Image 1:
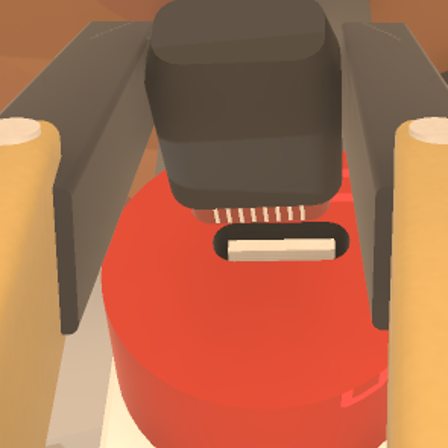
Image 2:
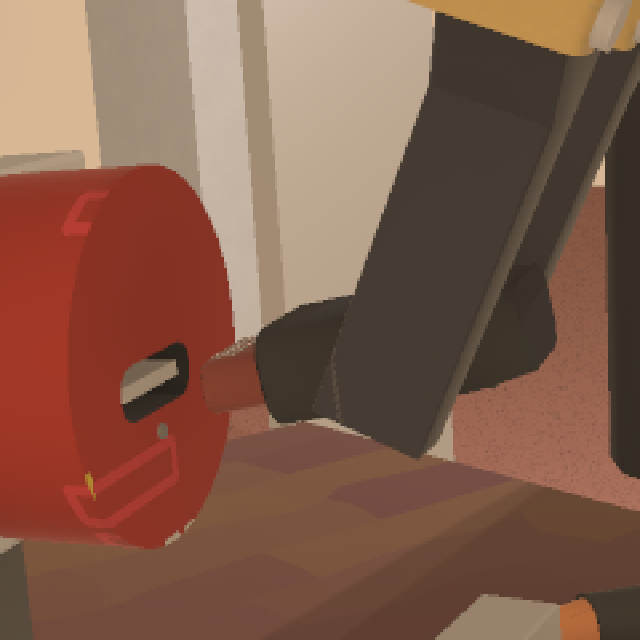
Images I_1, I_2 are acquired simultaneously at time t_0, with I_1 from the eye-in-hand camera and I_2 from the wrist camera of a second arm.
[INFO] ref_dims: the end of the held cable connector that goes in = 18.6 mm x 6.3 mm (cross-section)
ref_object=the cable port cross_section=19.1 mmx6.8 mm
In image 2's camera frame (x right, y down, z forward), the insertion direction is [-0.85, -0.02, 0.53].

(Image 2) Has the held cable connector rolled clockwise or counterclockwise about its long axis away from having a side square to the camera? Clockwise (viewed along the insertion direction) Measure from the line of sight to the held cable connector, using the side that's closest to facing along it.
counterclockwise
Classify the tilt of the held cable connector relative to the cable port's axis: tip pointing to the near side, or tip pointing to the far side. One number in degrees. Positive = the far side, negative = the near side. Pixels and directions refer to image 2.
-1
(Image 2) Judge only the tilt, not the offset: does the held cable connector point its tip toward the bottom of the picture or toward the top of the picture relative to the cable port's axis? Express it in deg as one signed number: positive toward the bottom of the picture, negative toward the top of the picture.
+11
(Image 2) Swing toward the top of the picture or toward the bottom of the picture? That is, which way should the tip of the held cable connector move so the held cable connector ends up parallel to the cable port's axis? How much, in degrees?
up, 11°
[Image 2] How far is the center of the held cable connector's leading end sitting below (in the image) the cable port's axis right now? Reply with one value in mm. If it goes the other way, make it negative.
-0.8
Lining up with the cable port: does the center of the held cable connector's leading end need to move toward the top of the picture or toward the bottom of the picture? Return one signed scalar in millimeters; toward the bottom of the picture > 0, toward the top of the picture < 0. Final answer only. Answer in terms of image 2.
+0.8
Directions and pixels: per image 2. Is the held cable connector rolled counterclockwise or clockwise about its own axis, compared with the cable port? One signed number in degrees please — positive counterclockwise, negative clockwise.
-1
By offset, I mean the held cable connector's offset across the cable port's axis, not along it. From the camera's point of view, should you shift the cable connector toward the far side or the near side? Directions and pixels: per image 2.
The near side
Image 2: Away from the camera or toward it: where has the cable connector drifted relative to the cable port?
Away from it
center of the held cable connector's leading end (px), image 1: [261, 202]
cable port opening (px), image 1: [281, 241]
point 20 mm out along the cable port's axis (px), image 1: [281, 139]
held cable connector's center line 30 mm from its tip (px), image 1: [243, 61]
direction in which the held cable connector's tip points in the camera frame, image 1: [0.00, 0.65, 0.76]
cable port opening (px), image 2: [156, 381]
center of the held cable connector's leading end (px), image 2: [229, 375]
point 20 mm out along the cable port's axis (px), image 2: [316, 383]
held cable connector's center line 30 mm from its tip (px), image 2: [483, 326]
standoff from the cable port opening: 8.3 mm
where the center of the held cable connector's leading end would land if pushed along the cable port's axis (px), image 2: [166, 374]
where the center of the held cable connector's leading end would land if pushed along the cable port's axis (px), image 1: [261, 242]
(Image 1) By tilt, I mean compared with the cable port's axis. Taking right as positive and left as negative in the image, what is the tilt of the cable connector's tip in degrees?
3°
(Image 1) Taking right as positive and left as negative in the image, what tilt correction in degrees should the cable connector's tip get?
-3°
